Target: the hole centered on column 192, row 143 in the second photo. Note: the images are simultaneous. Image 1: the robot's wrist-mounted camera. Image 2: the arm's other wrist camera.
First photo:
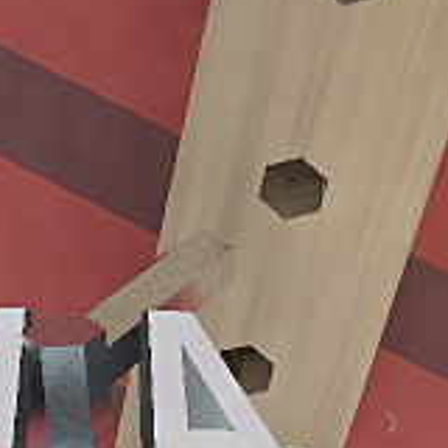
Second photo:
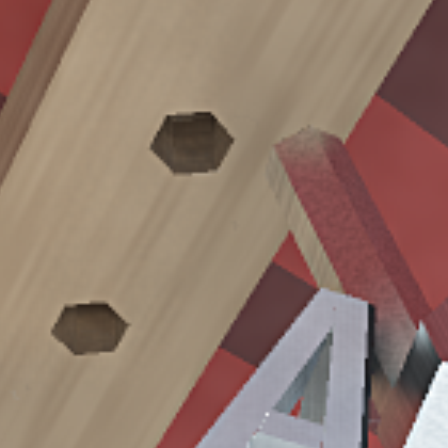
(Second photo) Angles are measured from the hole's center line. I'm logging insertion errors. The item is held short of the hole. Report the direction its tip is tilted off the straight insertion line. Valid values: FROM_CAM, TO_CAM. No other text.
TO_CAM

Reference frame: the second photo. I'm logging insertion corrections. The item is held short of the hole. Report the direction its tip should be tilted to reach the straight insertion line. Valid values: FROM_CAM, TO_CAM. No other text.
FROM_CAM

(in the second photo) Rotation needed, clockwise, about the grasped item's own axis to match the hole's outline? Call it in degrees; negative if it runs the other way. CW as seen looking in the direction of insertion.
17

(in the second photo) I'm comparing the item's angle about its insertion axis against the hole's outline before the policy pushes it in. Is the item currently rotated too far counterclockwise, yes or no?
Yes.

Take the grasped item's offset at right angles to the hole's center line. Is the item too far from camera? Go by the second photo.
No

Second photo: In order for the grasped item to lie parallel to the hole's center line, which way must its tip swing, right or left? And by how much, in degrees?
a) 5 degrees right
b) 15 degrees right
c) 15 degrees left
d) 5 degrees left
b

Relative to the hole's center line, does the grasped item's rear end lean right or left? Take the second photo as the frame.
right
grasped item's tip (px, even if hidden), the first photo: [208, 258]
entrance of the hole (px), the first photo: [292, 189]
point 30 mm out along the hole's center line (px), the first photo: [271, 325]
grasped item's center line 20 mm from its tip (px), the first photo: [126, 323]
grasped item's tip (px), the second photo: [300, 153]
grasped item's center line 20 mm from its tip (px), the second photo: [379, 308]
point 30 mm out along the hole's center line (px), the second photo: [204, 344]
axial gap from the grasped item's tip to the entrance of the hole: 7 mm
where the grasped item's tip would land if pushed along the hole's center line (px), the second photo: [294, 111]
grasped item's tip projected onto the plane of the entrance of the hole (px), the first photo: [216, 229]

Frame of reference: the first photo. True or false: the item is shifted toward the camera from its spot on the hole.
False

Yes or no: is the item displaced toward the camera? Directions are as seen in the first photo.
No
